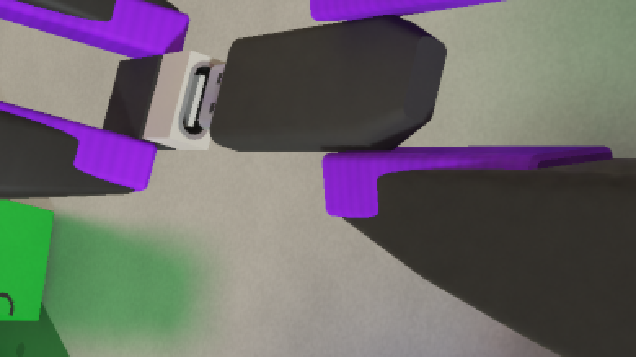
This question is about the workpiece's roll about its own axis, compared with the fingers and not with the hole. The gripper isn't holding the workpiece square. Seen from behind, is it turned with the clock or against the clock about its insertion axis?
It's turned with the clock.
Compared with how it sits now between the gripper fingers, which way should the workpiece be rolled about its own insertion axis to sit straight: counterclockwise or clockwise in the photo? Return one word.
counterclockwise
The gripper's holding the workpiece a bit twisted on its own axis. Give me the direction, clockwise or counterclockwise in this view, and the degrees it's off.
Clockwise, 21.0°
